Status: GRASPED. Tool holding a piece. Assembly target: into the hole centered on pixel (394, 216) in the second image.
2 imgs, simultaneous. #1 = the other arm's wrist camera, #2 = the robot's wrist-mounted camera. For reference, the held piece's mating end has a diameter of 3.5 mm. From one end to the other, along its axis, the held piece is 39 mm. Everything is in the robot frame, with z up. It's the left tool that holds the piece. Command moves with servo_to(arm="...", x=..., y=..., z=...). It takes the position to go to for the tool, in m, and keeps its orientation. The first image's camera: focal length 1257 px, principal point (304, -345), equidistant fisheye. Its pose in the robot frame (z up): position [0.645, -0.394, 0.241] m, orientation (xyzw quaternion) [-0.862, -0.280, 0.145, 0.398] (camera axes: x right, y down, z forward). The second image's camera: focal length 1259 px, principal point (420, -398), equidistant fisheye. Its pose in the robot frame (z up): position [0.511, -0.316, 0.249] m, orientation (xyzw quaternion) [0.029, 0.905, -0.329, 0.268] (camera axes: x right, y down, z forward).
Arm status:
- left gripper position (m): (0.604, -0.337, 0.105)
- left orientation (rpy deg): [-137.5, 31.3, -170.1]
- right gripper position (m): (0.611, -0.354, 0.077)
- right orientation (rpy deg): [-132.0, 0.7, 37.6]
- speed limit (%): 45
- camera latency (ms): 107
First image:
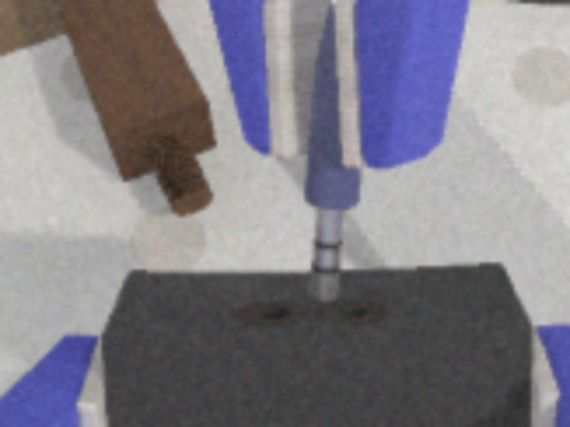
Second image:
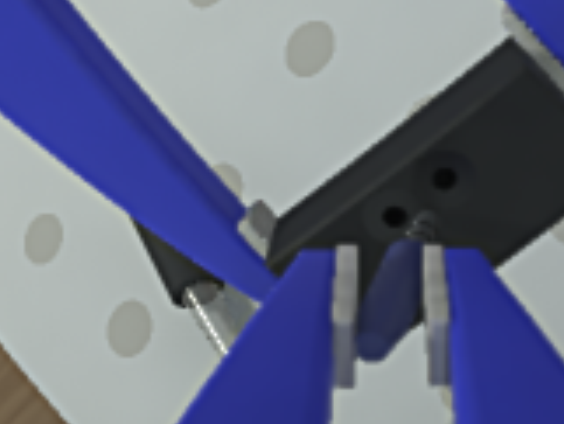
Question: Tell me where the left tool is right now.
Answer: (0.604, -0.337, 0.105)
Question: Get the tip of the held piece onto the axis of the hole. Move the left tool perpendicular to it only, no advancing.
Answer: servo_to(arm="left", x=0.608, y=-0.337, z=0.107)
